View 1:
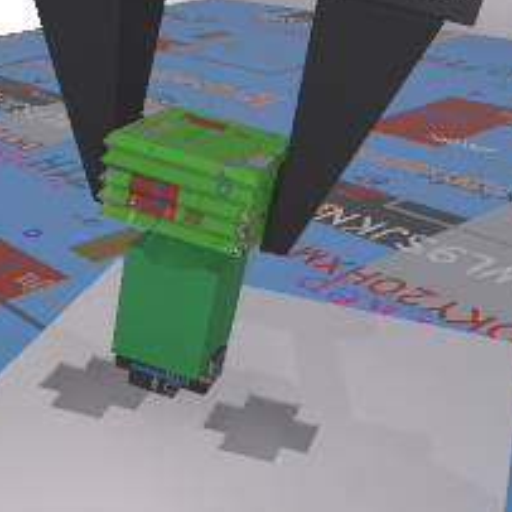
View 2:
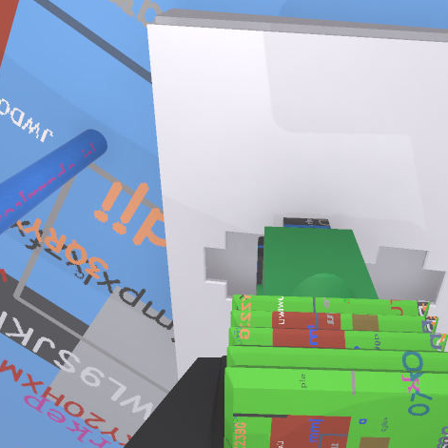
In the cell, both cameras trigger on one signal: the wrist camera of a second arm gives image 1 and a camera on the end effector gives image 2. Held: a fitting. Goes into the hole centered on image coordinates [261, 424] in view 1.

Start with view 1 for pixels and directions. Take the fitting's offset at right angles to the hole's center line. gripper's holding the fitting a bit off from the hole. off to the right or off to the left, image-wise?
to the left
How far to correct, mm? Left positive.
-30.5 mm
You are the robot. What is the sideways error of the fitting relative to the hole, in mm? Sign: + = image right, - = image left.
-30.5 mm
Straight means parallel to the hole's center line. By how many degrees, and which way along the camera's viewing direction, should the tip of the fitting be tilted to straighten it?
4° away from the camera
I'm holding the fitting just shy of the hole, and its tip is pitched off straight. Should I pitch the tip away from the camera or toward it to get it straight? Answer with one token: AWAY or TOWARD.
AWAY
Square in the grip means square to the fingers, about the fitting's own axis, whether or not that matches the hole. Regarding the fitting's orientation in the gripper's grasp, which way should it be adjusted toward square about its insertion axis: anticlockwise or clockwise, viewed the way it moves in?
Anticlockwise
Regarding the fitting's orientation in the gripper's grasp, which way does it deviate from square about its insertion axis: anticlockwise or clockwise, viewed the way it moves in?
Clockwise
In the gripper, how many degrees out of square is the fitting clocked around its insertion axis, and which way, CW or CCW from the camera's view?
2° CW
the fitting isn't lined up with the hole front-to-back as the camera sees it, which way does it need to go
forward, toward the camera
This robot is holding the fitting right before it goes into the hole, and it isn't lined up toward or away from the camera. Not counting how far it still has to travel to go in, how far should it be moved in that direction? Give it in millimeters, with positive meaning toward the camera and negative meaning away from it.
+21.5 mm
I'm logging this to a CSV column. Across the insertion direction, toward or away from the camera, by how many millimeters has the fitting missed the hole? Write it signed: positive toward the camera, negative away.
-21.5
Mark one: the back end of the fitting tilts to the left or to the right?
right
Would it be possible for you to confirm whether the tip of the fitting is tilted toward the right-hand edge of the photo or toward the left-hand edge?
It is tilted toward the left-hand edge.
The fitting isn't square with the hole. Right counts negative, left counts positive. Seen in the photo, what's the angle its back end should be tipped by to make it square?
7°
